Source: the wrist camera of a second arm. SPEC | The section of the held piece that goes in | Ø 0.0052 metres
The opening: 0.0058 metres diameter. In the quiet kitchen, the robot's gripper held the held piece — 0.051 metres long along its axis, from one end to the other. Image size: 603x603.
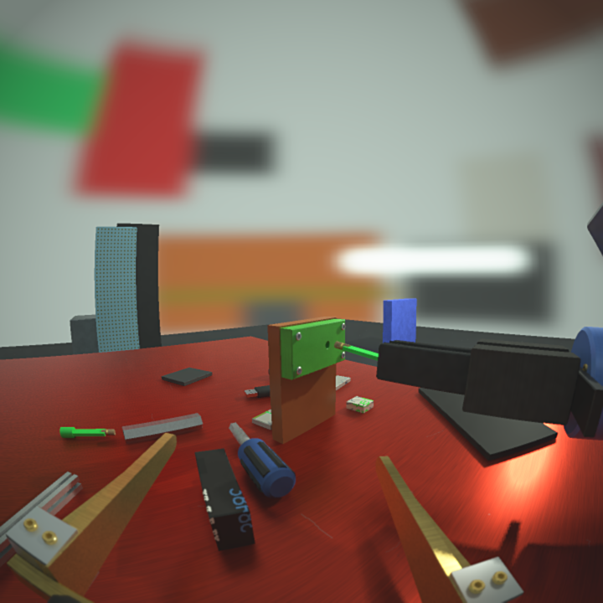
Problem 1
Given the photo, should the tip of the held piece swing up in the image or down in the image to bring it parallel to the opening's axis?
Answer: Down
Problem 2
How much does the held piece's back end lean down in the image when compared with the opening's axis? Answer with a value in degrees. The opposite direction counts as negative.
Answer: 8
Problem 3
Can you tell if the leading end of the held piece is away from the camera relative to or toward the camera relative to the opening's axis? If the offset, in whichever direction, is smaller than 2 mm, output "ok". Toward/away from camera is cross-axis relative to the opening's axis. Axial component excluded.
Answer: Toward
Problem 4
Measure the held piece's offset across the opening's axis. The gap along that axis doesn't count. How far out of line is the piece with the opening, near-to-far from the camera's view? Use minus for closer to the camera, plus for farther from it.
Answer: -5.1 mm
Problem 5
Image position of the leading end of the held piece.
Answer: (336, 344)
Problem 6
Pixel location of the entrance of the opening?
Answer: (327, 344)
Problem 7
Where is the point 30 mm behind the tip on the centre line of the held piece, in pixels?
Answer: (371, 355)
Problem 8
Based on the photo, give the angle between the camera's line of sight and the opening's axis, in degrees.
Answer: 55 degrees
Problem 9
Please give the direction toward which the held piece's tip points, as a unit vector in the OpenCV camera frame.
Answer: [-0.75, -0.17, 0.64]
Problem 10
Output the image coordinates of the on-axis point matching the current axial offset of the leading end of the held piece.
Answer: (339, 346)
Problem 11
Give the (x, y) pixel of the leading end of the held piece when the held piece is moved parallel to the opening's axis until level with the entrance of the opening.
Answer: (324, 342)
